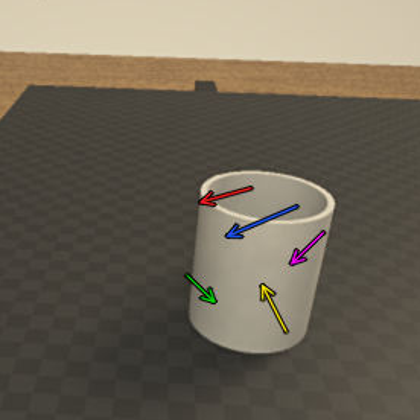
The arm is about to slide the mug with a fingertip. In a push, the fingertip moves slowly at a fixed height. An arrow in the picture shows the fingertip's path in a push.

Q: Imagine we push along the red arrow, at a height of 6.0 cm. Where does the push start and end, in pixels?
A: From (251, 188) to (201, 201)

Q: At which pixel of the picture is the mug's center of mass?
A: (250, 263)

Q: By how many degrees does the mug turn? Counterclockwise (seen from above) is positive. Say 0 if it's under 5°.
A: 36
